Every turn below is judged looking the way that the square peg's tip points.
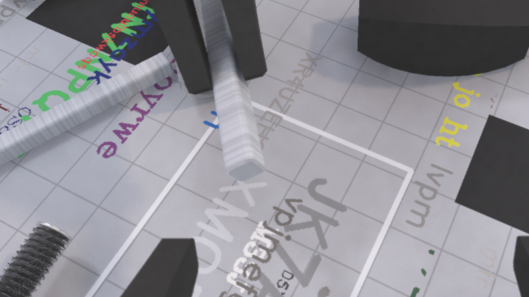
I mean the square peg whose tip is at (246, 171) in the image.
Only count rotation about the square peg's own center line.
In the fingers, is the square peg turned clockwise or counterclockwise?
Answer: clockwise
